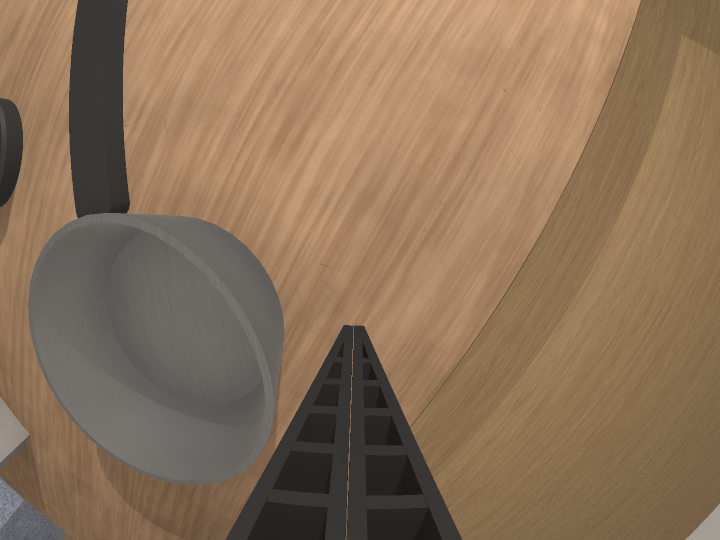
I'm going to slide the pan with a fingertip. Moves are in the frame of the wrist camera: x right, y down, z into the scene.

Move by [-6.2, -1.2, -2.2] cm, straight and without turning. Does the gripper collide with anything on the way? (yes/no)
no

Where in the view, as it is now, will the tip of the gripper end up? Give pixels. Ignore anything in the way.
[168, 311]

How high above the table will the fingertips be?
7.9 cm

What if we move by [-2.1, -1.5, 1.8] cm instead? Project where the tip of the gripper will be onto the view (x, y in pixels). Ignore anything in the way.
[304, 295]

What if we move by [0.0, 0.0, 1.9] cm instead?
[354, 331]

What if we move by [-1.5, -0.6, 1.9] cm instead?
[319, 317]

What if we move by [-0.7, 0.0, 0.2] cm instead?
[334, 338]

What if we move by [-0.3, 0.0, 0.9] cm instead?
[346, 335]

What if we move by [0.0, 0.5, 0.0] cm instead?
[353, 352]
